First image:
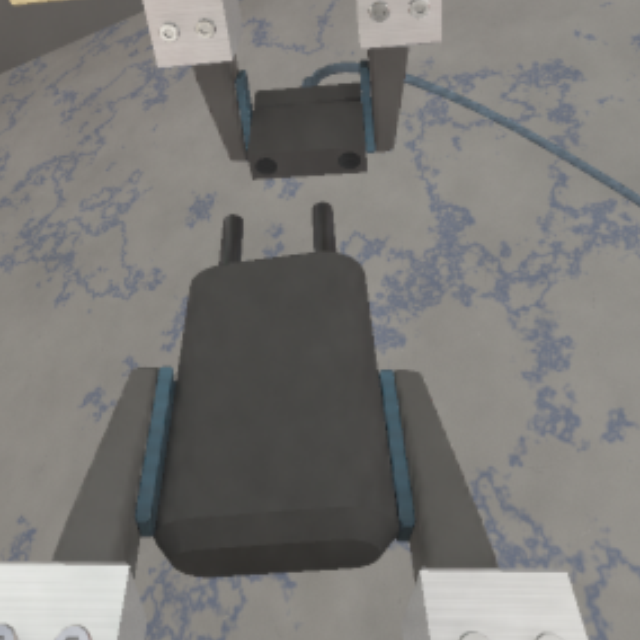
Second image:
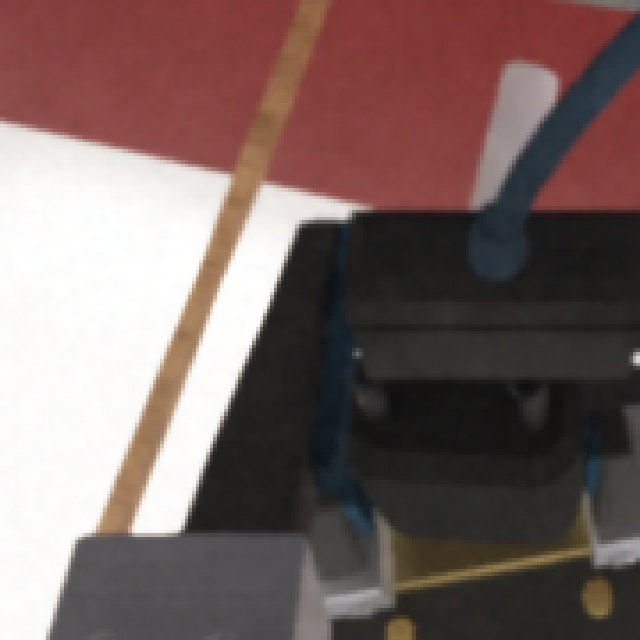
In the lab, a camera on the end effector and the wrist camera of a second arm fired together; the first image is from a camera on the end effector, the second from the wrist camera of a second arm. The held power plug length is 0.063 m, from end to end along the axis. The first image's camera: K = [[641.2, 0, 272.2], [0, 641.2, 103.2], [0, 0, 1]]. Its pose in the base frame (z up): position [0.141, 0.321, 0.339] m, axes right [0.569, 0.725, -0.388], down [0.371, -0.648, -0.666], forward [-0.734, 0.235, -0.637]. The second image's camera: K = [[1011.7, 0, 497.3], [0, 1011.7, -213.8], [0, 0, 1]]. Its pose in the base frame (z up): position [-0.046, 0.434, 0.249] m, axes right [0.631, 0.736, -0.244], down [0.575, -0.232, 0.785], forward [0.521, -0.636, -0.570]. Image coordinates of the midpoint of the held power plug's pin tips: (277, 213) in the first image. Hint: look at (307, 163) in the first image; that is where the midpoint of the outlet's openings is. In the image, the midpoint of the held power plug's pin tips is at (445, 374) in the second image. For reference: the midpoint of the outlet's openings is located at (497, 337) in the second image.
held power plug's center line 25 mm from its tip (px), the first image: (276, 314)
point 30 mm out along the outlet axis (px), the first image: (304, 270)
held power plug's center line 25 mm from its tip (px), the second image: (461, 428)
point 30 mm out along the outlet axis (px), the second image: (497, 407)
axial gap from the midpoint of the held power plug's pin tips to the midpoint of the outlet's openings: 15 mm
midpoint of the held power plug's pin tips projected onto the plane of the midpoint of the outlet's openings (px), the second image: (440, 336)
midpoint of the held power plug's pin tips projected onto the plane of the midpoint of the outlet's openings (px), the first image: (281, 165)
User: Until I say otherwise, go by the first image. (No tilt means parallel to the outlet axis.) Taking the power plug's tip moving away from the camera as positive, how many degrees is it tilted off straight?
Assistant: 2°
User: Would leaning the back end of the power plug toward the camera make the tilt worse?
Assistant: Yes
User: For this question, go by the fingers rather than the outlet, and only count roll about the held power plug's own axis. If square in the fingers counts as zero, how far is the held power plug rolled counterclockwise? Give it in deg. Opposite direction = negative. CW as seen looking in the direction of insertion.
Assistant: 12
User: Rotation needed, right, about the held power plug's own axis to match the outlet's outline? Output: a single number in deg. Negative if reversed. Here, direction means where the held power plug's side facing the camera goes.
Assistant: 3
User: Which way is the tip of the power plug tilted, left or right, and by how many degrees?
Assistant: Left, 3 degrees
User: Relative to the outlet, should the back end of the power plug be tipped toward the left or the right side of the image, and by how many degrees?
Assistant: Toward the left side, 3 degrees
